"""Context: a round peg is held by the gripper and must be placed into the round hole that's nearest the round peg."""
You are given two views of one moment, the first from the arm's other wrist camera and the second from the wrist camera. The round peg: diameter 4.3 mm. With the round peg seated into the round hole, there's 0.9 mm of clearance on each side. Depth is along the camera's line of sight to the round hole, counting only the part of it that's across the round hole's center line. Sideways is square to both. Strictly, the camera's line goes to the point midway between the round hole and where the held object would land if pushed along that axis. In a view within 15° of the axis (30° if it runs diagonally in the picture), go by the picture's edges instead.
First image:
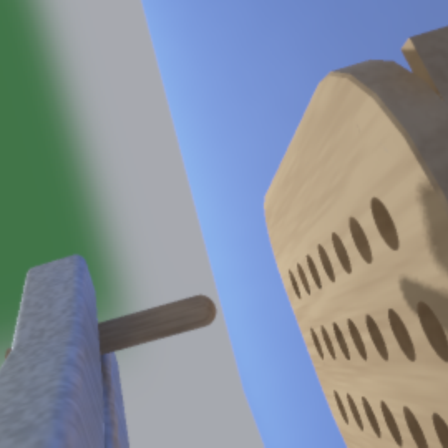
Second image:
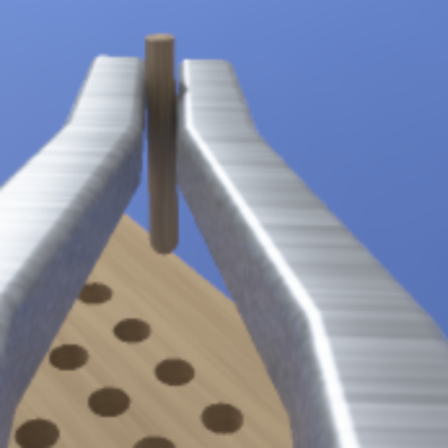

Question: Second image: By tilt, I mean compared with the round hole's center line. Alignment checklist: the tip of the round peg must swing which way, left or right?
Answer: left
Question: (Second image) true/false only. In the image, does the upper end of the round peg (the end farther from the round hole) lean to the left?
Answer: true
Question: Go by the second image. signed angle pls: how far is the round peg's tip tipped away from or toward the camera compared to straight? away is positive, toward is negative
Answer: -8°
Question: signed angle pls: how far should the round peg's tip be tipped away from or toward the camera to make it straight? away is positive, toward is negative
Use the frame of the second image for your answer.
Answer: +8°
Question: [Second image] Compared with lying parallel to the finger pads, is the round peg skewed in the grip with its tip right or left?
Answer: right
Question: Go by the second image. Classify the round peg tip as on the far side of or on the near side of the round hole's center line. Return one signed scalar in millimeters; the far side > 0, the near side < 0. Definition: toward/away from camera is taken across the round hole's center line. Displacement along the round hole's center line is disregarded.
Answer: -0.1
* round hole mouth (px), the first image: [341, 252]
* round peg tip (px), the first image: [215, 306]
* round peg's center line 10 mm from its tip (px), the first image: [149, 325]
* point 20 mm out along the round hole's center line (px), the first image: [208, 293]
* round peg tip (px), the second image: [164, 253]
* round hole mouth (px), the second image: [174, 371]
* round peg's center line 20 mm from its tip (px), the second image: [161, 117]
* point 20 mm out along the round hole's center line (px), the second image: [179, 250]
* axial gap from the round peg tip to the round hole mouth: 19.6 mm
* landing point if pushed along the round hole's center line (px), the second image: [159, 371]
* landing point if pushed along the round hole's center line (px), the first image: [344, 266]
